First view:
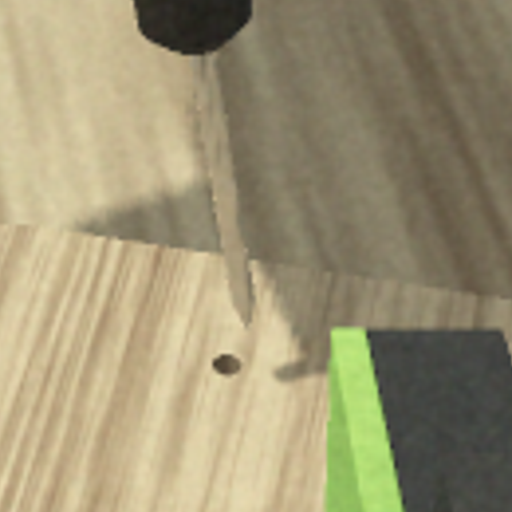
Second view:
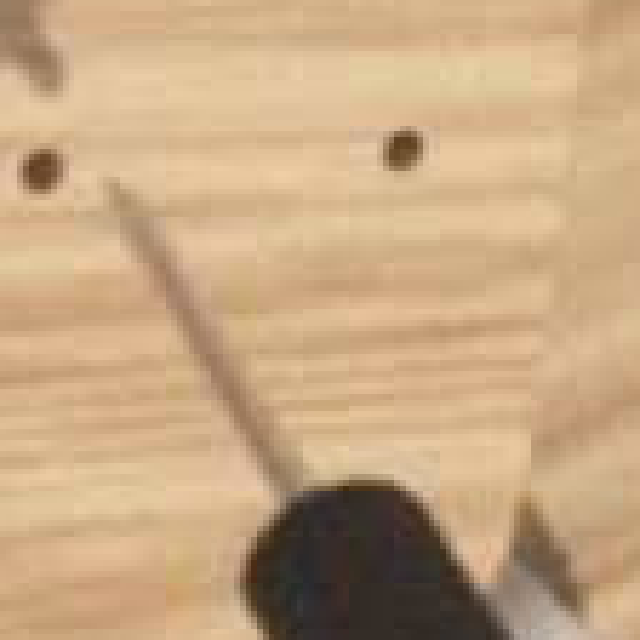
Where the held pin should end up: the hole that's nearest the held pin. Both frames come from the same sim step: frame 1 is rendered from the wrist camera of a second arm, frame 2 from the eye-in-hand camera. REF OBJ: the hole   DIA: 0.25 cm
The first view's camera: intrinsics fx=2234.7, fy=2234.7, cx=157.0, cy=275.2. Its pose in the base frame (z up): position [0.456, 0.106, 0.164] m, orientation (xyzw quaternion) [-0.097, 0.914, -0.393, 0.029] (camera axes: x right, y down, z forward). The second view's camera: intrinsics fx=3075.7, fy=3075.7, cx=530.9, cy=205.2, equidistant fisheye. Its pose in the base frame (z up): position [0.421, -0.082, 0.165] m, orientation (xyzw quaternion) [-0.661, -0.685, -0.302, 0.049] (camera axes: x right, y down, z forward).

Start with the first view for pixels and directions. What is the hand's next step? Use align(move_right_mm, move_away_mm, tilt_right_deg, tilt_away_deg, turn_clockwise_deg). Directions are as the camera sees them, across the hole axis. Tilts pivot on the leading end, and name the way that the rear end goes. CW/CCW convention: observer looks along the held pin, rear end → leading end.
align(-1.6, 1.5, 10, -3, 0)
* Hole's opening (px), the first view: (227,365)
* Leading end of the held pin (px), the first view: (248,328)
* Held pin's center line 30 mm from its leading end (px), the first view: (198,33)
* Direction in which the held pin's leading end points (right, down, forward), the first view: [0.15, 0.76, 0.63]
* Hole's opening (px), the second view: (43,171)
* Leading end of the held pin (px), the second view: (108,178)
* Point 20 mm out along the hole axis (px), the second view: (187,319)
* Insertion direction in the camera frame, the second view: [-0.47, -0.35, 0.81]
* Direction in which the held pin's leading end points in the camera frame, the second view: [-0.41, -0.52, 0.75]
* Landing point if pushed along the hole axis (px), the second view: (68,138)
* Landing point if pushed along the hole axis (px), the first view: (244,378)
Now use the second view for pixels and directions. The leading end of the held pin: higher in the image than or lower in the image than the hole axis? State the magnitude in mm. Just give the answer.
Higher, 1.6 mm
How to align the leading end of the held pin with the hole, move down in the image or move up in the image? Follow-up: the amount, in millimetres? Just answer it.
Down, 1.6 mm
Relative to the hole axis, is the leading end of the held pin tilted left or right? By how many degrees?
Right, 3 degrees
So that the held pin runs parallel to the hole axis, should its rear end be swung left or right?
Right
